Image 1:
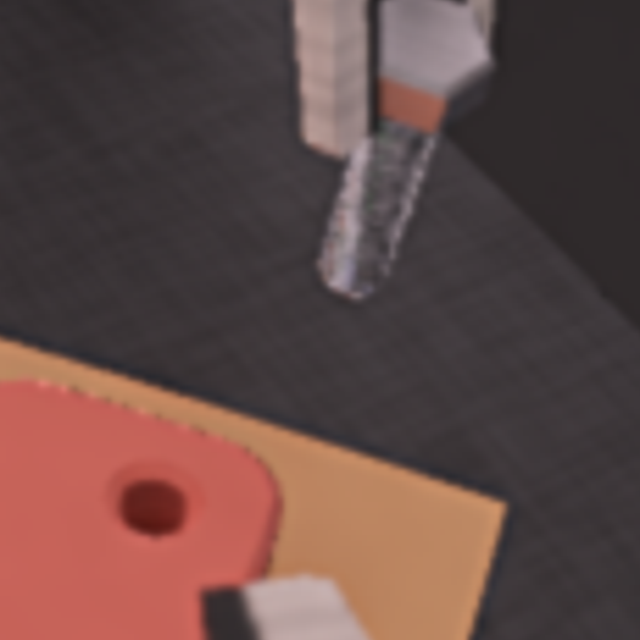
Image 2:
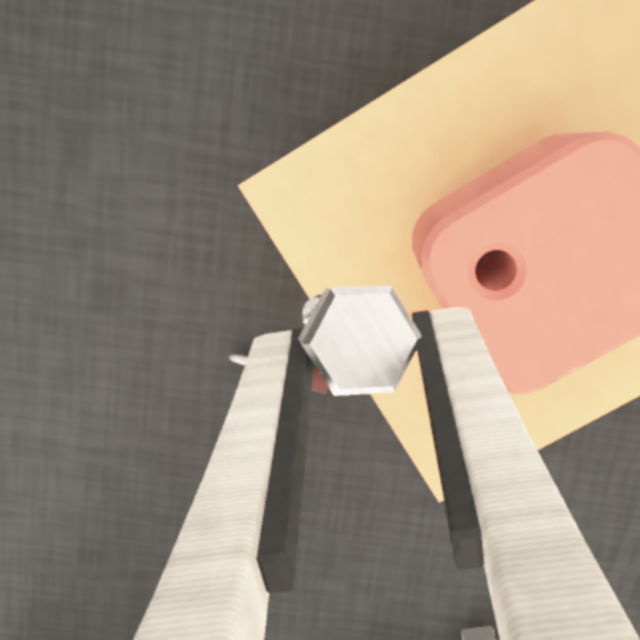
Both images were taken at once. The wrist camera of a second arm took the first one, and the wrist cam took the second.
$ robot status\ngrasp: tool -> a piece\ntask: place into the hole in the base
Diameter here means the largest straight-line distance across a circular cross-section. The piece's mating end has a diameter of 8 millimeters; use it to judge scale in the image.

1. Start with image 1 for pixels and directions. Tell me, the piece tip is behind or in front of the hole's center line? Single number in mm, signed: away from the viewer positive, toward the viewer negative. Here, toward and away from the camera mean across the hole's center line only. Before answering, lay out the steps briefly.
Image 1: tip at (352, 268), hole at (154, 499)
Image 2: tip at (324, 315), hole at (497, 271)
Let g be the gap along the axis, d the offset away from image 1's camera, and s the offset to the right in image 1
s ≈ 17.5 mm
In image 1 it looks 30.9 mm out along the axis: 0.6 g + 0.8 d - 0.06 s = 30.9
In image 2 it looks 26.8 mm across the axis (down is positive): 0.99 d - 0.13 s = 26.8
Solving: g = 14.1 mm, d = 29.4 mm
Answer: 29.4
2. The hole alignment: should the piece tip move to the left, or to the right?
Left
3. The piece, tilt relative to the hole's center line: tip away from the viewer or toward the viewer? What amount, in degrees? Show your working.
If it were straight, the piece would be seen about 46° from end-on
It's seen about 33° from end-on
Its tail end leans 46 - 33 = 13° toward the viewer, so its tip points away from the viewer
Answer: Away, 13°
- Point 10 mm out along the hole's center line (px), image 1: (161, 445)
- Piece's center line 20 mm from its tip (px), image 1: (382, 175)
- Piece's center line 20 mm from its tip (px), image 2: (337, 324)
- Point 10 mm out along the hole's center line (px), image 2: (507, 281)
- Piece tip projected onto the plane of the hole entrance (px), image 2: (328, 297)
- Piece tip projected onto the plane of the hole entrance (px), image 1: (333, 347)
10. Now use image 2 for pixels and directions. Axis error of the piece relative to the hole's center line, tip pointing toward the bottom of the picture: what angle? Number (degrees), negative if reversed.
10
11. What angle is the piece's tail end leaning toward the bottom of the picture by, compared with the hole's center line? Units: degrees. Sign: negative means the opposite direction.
-10
